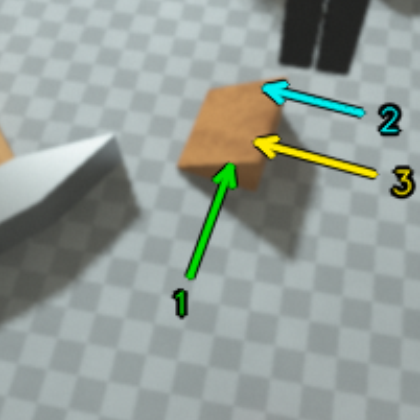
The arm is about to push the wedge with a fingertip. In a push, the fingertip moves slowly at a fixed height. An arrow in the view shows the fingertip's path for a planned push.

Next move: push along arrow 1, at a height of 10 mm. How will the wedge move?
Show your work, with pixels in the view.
The push goes from (190, 276) to (230, 167).
In the view, it goes mostly up.
The center of mass is at (242, 132).
The push's line passes through the center of mass.
Pushing up, through the center of mass, slides it with almost no turn.
Answer: It slides along with almost no turn.
